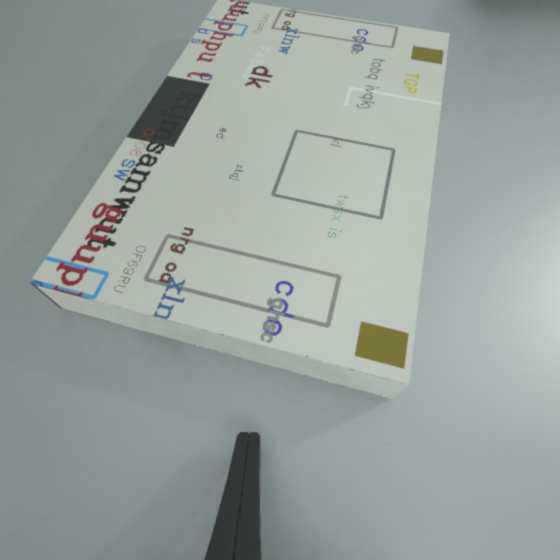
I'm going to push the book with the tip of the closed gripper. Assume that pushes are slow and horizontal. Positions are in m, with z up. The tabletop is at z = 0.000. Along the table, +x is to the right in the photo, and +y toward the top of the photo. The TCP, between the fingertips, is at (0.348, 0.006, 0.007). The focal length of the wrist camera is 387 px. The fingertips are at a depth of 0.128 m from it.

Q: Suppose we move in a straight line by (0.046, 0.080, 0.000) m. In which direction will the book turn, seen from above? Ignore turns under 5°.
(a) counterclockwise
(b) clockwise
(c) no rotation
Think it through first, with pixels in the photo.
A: The push goes from (249, 437) to (363, 236).
In the photo, it goes mostly up.
The center of mass is at (284, 149). Projected to the push's height, it's at (284, 156).
The push's line passes right of the center of mass.
Pushing up, right of the center of mass, turns it counterclockwise.
Answer: a

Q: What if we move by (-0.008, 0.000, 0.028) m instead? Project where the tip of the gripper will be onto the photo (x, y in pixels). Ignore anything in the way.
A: (213, 424)

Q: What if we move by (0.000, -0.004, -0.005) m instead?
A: (249, 450)
